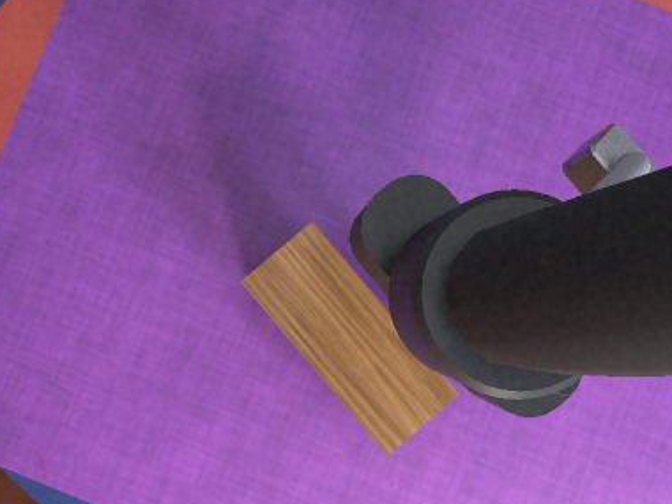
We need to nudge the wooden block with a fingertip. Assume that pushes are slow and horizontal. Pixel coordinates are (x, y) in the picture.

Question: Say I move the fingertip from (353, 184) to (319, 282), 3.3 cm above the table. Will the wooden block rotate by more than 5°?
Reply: Yes
